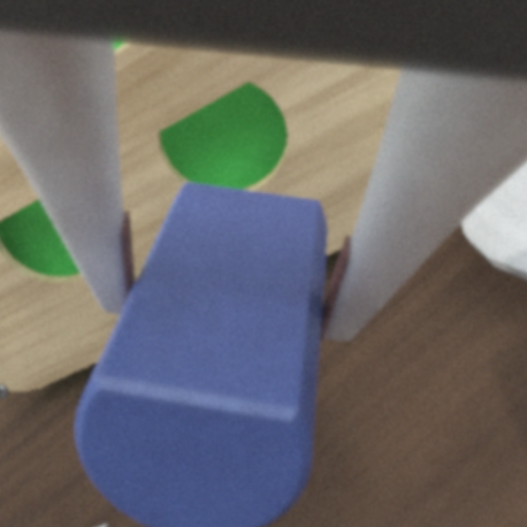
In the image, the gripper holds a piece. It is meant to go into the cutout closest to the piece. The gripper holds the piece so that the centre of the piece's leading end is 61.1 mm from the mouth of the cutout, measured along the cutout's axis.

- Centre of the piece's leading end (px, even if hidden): (247, 230)
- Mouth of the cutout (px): (222, 138)
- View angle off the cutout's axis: 23°
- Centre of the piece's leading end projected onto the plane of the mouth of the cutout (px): (257, 121)
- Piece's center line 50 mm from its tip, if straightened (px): (233, 379)
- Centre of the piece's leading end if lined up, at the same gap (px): (203, 250)

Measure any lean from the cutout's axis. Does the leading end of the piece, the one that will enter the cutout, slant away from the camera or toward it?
away

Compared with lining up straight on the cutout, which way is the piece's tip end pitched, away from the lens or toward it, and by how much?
Away from the lens, 3°

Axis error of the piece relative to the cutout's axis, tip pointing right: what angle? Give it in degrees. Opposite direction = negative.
4

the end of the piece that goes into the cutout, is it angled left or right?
right

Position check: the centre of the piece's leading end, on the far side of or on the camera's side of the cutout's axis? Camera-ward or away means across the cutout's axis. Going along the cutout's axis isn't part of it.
Camera's side

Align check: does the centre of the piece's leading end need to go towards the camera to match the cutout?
No

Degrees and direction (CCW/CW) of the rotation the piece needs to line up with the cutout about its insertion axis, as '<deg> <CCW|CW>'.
36 CCW

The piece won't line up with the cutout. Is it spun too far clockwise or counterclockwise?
It's spun 36° too far clockwise.
